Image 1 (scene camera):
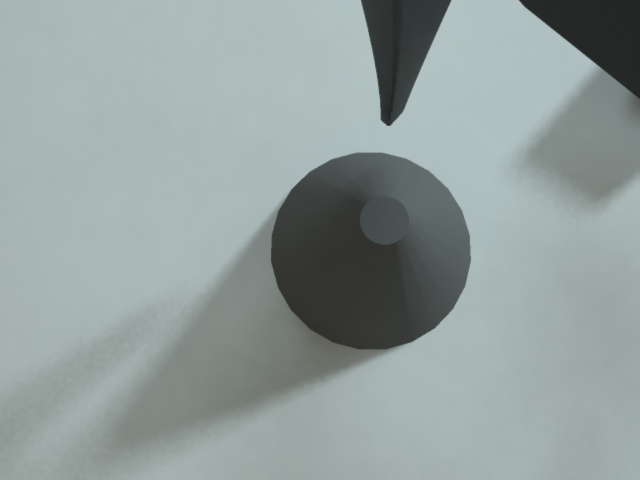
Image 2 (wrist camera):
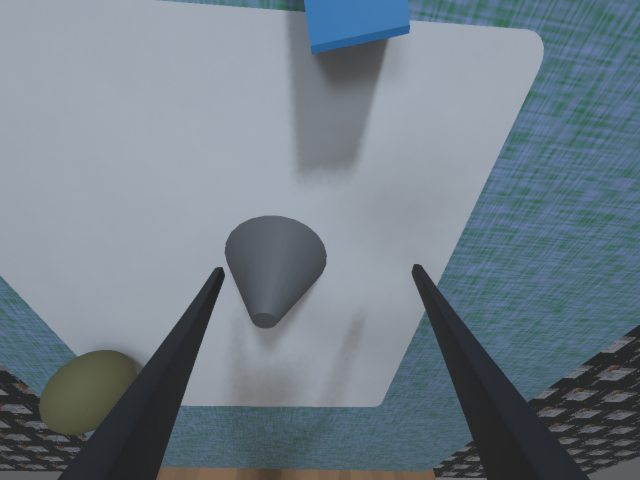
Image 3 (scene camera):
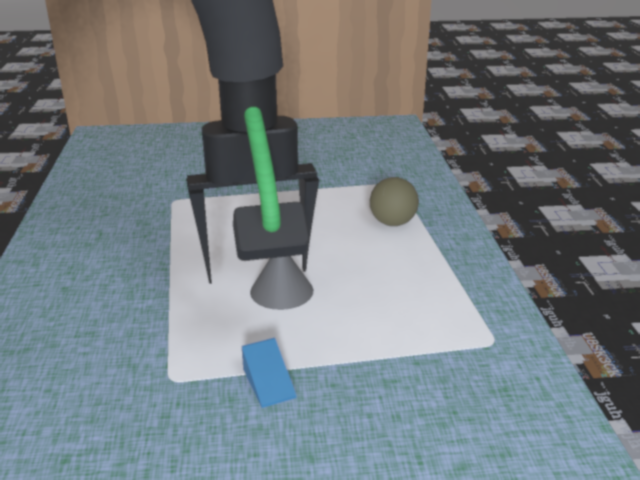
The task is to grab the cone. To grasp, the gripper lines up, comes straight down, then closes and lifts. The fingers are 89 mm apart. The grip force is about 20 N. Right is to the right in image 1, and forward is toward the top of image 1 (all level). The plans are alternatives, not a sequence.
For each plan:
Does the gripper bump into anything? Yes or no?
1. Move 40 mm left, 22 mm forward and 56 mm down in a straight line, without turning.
Yes
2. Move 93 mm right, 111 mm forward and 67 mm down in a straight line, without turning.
Yes
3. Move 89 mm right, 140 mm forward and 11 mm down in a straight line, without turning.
No
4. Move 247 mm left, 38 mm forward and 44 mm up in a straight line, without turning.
No
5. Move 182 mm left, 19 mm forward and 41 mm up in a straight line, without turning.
No
